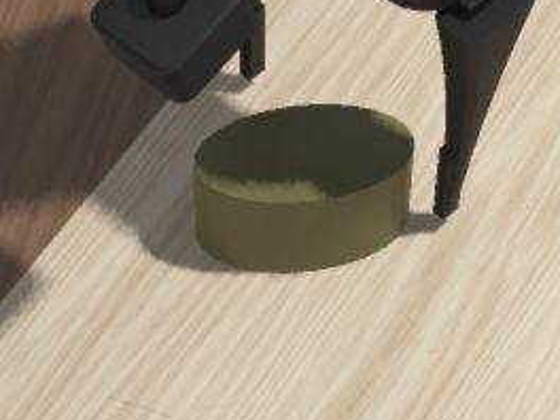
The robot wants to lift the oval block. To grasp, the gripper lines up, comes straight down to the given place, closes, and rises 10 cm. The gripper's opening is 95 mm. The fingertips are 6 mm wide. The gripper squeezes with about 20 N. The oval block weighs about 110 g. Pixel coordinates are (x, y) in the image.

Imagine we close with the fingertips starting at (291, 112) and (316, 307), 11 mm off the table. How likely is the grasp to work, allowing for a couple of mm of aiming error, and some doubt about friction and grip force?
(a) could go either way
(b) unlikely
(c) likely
c
